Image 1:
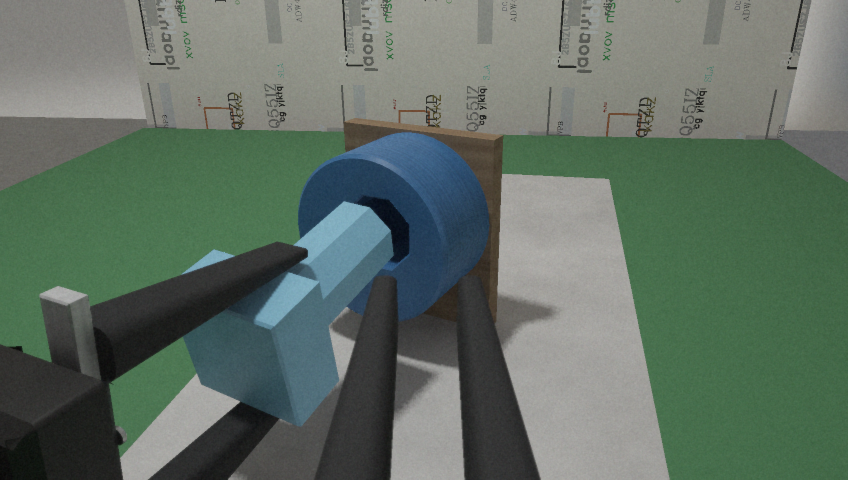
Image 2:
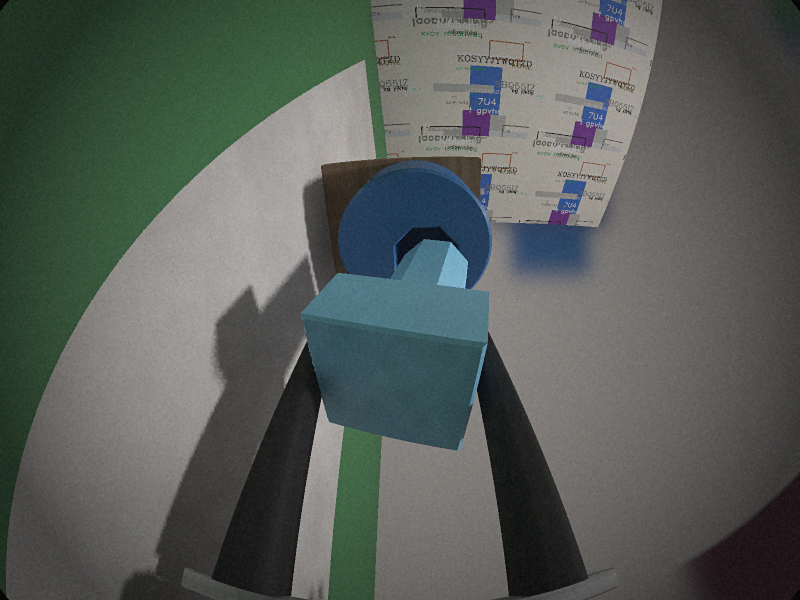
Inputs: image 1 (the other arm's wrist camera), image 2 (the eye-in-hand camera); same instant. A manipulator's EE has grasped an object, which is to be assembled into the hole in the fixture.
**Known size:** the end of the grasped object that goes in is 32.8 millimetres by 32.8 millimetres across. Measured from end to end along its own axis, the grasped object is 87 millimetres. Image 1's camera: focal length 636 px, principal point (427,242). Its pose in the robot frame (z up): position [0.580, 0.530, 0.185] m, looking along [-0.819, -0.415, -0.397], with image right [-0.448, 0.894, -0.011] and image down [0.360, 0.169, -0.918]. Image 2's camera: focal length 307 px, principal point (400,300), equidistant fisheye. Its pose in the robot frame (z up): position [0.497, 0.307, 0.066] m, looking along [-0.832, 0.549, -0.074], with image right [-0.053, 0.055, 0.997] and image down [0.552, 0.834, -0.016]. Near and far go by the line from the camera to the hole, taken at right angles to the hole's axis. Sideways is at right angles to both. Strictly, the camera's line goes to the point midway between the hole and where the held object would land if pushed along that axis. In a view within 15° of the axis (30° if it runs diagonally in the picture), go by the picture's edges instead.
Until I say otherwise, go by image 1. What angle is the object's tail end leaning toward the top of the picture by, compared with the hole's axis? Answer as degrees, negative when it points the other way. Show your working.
Tip at (362,233)
50 mm back along its center line: (295,298)
If it were straight, that would be at (290,277)
The difference has a component of 21.0 px toward the bottom of the picture
At about 2.52 px/mm, that's 21.0 / 2.52 = 8.3 mm
Its tail end leans asin(8.3 / 50) = 10° that way, so its tip points toward the top of the picture
Answer: -10

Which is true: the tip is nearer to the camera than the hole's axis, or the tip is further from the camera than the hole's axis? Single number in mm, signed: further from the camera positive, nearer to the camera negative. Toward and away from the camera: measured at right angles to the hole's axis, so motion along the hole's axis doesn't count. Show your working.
Image 1: tip at (362,233), hole at (376,233)
Image 2: tip at (435,268), hole at (426,257)
Let g be the gap along the axis, d the offset away from image 1's camera, and s the offset downward in image 1
s ≈ -3.2 mm
In image 1 it looks 5.6 mm out along the axis: 0.64 g + 0.76 d + 0.01 s = 5.6
In image 2 it looks 6.2 mm out along the axis: 0.39 g - 0.76 d + 0.51 s = 6.2
Solving: g = 13.1 mm, d = -3.6 mm
Answer: -3.6

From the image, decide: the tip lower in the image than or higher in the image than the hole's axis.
higher

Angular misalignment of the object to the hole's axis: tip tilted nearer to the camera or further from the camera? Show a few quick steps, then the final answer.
Tip at (362,233)
50 mm back along its center line: (295,298)
If it were straight, that would be at (290,277)
The difference has a component of 9.6 px further from the camera
At about 1.69 px/mm, that's 9.6 / 1.69 = 5.7 mm
Its tail end leans asin(5.7 / 50) = 7° that way, so its tip points nearer to the camera
Answer: nearer

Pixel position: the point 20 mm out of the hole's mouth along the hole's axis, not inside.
(352,248)

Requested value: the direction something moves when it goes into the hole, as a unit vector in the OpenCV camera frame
[0.48, -0.35, 0.80]

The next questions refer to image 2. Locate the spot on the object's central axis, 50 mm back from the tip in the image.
(415,324)

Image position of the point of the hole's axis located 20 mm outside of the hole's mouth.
(427,273)

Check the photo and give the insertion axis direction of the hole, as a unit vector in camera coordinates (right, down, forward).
[0.06, -0.52, 0.85]

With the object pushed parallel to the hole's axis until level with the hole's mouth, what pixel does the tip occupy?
(434,259)

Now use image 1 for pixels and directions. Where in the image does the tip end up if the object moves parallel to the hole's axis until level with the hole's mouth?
(378,224)
